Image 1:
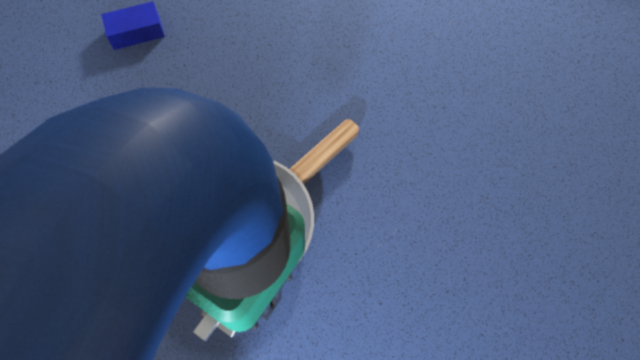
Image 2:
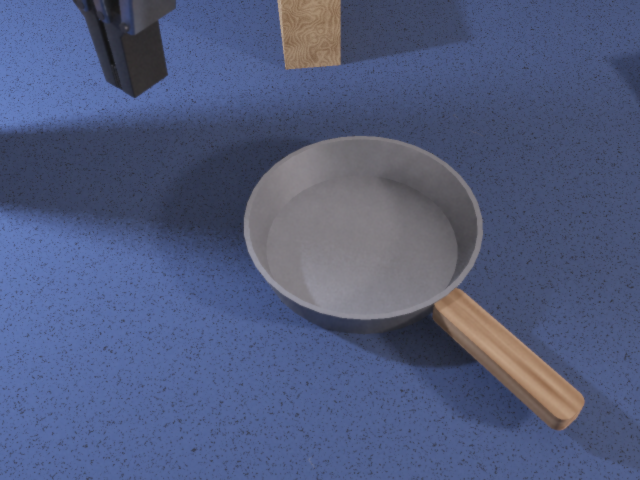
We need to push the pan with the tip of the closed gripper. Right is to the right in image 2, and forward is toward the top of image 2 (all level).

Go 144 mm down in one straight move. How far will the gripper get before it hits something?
All the way
